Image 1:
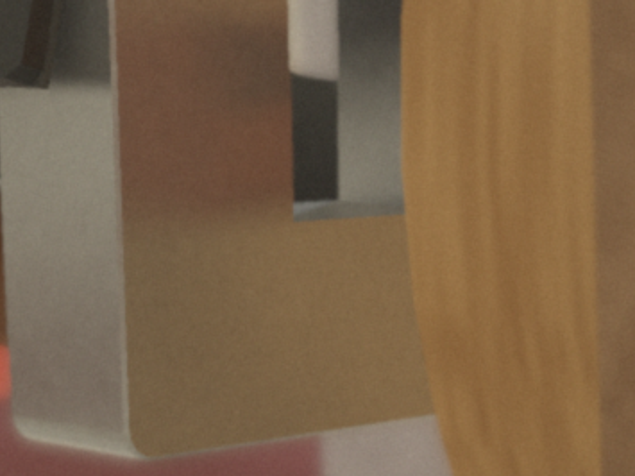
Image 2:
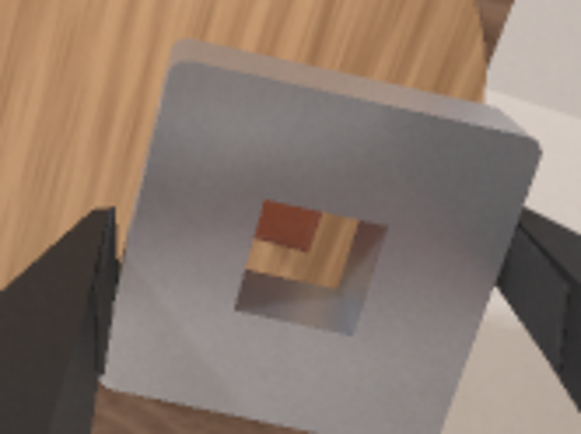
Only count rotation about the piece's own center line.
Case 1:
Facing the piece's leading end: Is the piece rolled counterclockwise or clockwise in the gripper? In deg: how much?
15° counterclockwise
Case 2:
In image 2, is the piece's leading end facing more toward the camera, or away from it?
away
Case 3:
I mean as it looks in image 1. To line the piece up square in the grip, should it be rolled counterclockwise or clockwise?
clockwise
